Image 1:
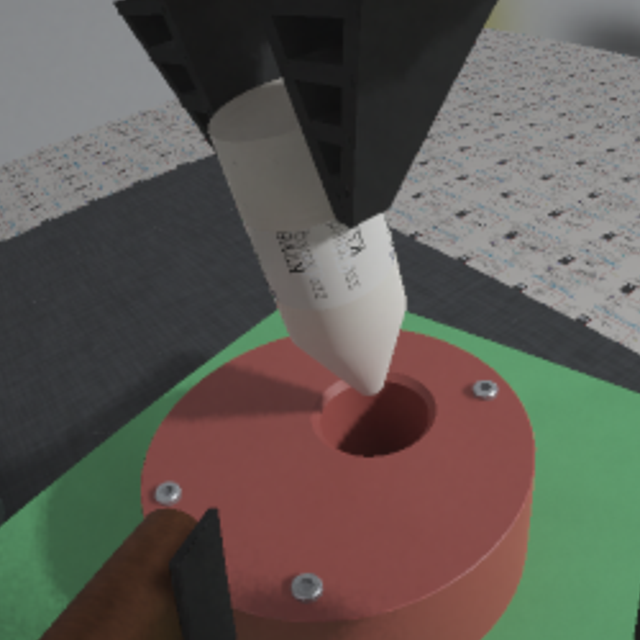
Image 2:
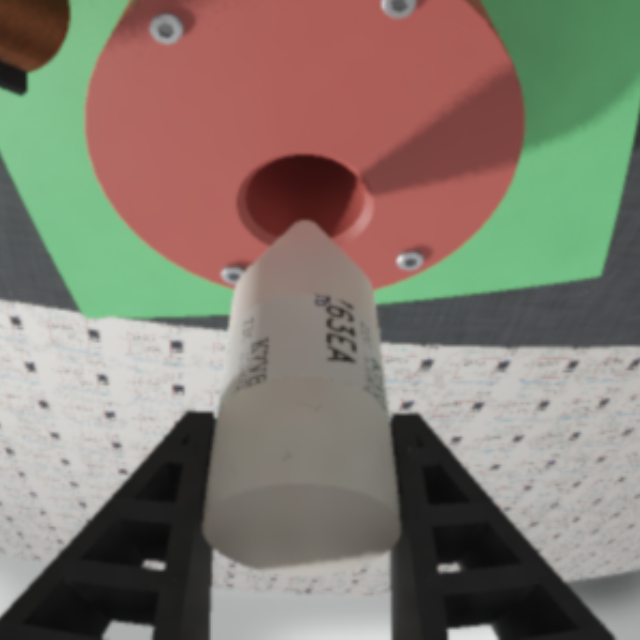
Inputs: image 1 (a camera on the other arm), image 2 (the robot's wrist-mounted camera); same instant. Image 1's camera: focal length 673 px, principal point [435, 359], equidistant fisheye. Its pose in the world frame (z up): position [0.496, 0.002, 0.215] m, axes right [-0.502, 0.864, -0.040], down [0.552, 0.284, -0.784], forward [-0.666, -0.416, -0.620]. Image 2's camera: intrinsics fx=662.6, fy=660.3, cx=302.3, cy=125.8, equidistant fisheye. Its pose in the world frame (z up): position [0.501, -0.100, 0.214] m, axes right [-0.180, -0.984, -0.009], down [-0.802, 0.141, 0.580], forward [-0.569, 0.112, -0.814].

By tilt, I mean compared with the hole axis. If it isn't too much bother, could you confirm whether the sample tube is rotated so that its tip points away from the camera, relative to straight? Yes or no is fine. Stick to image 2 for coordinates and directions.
Yes
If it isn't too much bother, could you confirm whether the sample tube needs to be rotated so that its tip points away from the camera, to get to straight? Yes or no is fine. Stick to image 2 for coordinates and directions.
No
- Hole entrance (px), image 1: [373, 411]
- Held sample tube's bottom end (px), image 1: [370, 384]
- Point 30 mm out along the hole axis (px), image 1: [361, 316]
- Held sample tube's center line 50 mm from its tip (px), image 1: [316, 222]
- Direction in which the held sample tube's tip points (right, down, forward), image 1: [0.15, 0.68, 0.71]
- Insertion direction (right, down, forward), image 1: [0.04, 0.78, 0.62]
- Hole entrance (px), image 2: [305, 206]
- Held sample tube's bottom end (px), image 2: [304, 233]
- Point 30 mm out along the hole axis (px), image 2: [304, 303]
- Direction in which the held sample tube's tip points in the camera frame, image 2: [0.01, -0.43, 0.90]
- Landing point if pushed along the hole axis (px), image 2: [305, 206]
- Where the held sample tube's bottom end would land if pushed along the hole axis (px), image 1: [373, 411]
